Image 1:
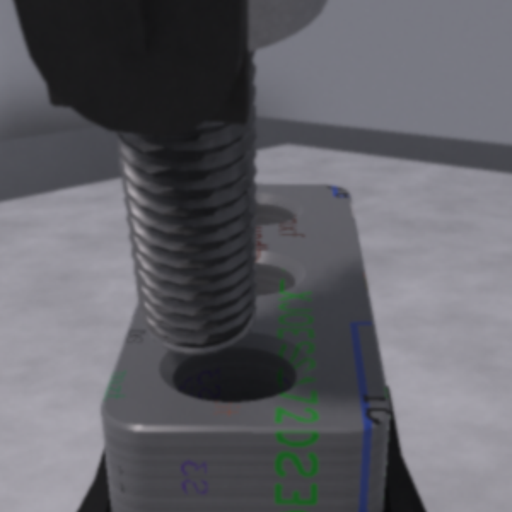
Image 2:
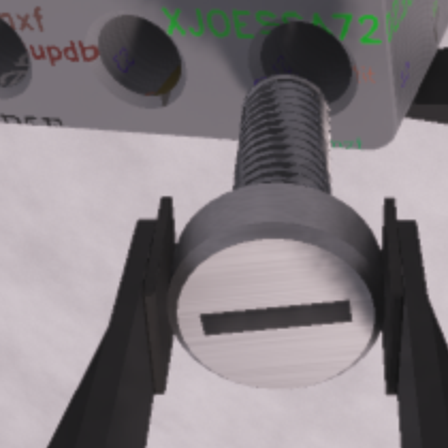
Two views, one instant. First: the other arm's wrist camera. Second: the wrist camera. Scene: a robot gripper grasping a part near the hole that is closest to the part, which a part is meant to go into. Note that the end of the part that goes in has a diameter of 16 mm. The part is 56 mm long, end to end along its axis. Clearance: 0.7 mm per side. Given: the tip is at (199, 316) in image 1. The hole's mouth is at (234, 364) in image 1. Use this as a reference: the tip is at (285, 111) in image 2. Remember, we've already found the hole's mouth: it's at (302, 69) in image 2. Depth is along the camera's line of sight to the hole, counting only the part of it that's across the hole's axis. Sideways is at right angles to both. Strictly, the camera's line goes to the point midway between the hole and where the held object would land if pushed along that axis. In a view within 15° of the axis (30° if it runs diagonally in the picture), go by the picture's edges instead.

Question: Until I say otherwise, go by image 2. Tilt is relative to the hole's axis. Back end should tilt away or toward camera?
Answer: away
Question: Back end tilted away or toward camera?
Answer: toward
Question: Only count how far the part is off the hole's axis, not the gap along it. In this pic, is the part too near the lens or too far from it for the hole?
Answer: Too far
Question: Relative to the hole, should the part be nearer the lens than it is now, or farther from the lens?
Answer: Nearer
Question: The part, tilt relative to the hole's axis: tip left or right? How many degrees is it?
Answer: left, 14 deg
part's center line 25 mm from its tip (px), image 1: (188, 160)
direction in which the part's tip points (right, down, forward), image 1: [-0.03, 0.66, 0.75]
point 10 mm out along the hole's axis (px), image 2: (283, 99)
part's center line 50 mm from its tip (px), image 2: (277, 289)
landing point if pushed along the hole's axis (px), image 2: (297, 92)
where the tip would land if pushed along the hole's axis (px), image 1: (201, 358)
